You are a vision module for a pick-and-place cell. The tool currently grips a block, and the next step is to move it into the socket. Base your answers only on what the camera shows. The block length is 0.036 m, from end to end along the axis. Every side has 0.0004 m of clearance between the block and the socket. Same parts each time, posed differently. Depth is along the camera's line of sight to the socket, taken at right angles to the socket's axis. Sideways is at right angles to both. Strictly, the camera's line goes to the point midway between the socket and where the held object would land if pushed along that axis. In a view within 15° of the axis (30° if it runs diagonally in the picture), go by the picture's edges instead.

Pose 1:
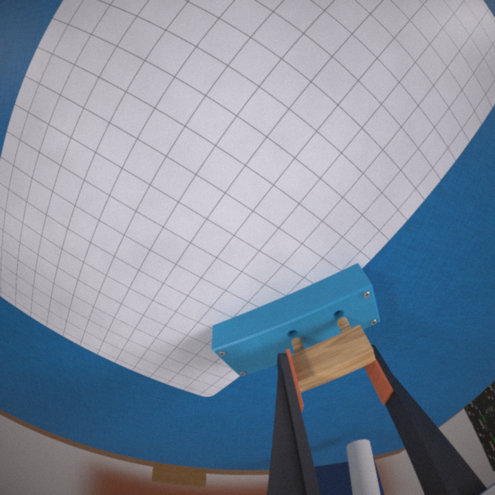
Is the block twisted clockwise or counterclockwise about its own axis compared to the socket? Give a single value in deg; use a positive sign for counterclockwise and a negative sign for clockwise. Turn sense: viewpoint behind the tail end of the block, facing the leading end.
-0.7
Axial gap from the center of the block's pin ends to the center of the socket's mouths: 2 mm

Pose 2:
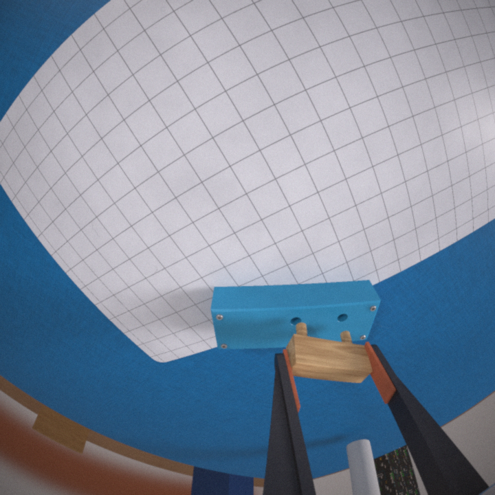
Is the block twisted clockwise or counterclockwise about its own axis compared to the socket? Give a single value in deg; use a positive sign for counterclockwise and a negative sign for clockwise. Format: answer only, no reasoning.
-16.9
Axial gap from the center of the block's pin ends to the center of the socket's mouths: 8 mm

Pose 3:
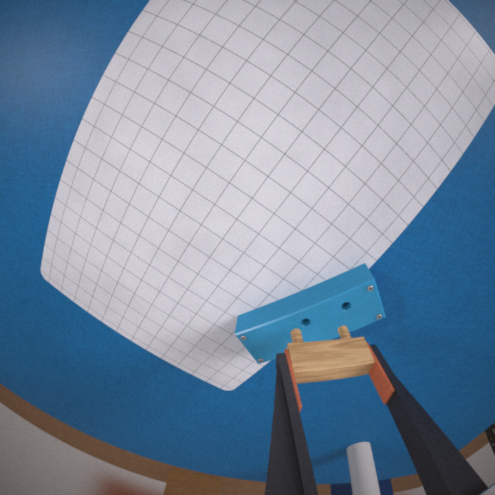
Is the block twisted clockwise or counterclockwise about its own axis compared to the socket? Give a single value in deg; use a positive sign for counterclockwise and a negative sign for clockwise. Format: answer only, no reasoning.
-30.9
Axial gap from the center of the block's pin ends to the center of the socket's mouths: 24 mm
